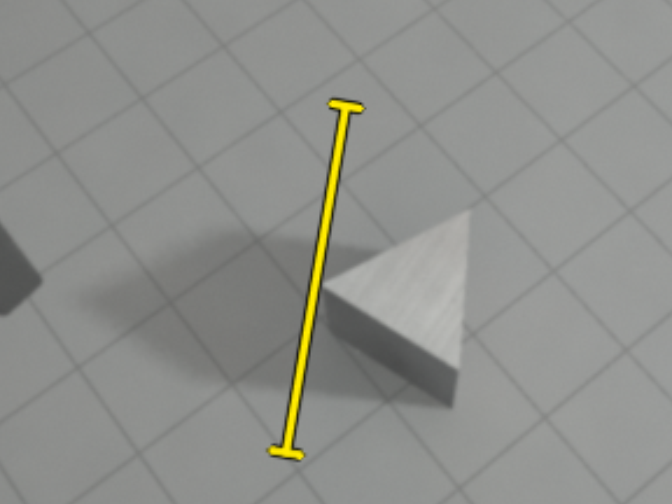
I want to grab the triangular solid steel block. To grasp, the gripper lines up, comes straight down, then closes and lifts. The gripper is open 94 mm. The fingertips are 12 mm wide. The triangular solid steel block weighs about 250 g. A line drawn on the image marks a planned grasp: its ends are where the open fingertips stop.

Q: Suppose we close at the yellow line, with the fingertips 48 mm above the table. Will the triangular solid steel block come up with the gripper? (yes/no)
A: no
